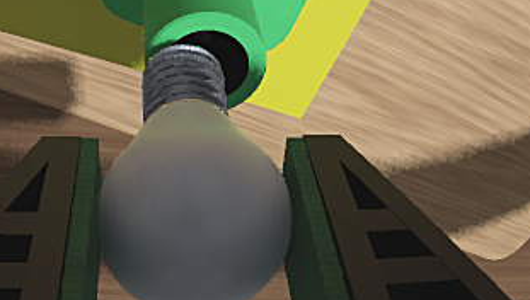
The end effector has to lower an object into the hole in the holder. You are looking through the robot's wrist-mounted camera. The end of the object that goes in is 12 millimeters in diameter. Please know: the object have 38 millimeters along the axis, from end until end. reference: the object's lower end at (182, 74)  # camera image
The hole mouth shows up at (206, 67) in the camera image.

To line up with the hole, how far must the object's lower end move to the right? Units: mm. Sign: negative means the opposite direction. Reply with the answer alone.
3.6
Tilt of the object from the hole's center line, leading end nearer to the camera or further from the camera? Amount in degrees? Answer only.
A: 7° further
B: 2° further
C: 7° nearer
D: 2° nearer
C
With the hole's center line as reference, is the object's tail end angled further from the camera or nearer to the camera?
further
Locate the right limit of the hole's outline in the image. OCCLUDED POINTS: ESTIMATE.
(249, 62)
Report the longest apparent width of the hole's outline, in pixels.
86
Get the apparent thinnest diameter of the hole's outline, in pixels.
71
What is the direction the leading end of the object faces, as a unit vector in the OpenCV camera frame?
[0.02, -0.72, 0.70]
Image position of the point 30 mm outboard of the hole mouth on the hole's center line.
(225, 216)
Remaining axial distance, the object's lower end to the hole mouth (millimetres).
0.8 mm
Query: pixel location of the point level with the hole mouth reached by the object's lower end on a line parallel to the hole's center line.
(182, 71)
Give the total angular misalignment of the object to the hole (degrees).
7
